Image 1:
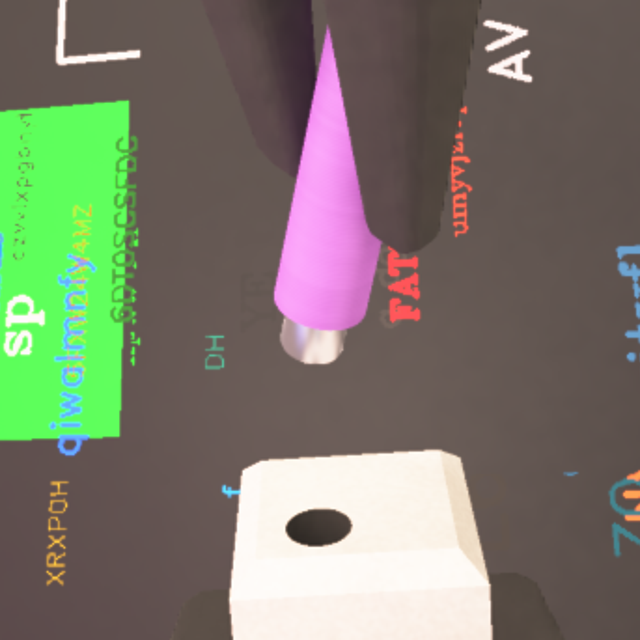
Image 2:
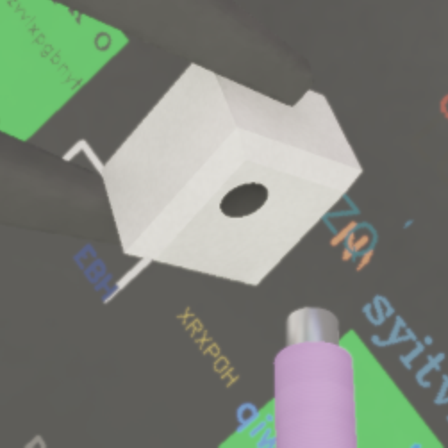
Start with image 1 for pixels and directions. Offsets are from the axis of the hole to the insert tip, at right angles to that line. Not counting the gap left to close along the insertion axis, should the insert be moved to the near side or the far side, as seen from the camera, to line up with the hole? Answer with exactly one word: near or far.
near
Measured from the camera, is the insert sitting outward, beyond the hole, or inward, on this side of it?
Outward
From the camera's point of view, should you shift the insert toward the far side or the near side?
The near side
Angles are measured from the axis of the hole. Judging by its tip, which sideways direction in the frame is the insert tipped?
Left
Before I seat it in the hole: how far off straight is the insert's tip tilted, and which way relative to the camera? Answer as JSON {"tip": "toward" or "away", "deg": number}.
{"tip": "away", "deg": 13.5}
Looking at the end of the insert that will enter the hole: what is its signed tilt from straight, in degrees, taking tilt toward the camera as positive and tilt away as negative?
-13.5°
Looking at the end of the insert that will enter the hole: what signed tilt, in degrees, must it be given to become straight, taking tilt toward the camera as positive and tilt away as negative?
13.5°
